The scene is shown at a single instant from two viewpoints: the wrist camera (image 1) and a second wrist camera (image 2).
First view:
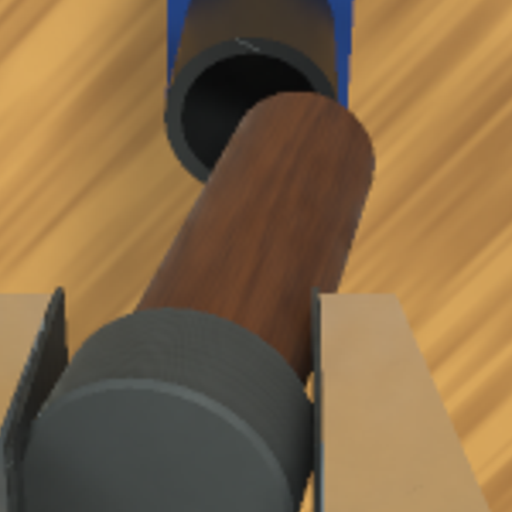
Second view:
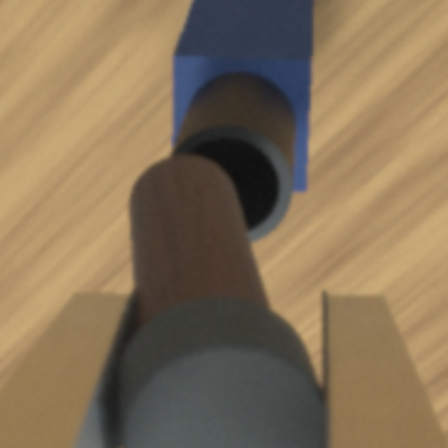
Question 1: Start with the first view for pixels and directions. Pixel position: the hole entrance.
(252, 119)

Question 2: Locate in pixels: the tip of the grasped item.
(303, 158)

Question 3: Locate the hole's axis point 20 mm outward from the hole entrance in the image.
(245, 196)

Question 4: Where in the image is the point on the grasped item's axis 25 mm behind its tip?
(255, 267)

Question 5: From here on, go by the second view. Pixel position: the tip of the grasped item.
(182, 205)

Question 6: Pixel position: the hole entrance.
(227, 187)

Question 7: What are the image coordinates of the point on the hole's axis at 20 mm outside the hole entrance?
(216, 239)

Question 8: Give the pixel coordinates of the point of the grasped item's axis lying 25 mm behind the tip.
(196, 279)

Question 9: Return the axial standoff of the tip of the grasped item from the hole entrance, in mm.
9.4 mm

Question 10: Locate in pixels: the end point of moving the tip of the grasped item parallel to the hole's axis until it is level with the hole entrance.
(189, 183)

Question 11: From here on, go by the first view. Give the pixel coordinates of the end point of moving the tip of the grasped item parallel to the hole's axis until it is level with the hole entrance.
(303, 125)

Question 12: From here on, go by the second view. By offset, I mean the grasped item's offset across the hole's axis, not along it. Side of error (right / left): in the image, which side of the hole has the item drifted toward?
Left

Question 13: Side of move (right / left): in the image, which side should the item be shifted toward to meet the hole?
Right

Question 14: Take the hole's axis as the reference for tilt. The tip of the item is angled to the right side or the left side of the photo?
It is angled to the left side.
